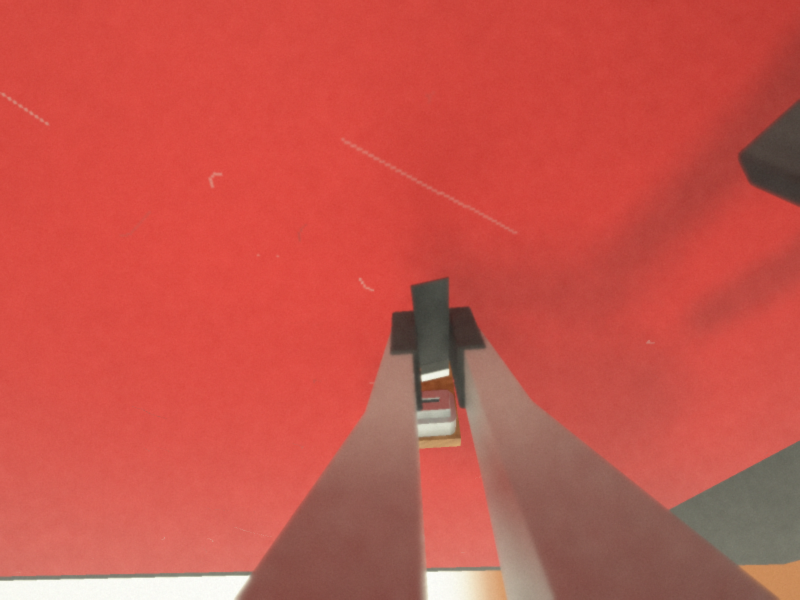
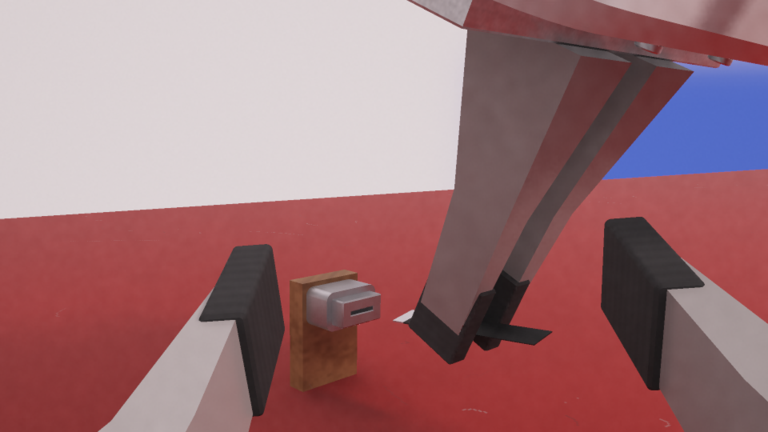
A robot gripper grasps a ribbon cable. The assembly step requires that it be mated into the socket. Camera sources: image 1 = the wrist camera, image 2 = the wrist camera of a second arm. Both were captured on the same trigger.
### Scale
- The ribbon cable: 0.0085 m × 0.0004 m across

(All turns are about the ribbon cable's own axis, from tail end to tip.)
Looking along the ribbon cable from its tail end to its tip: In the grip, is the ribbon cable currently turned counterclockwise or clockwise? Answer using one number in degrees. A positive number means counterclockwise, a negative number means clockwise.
+9
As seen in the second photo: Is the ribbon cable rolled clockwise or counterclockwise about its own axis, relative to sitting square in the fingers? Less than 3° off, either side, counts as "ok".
Counterclockwise
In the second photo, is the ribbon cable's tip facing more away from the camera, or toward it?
Away
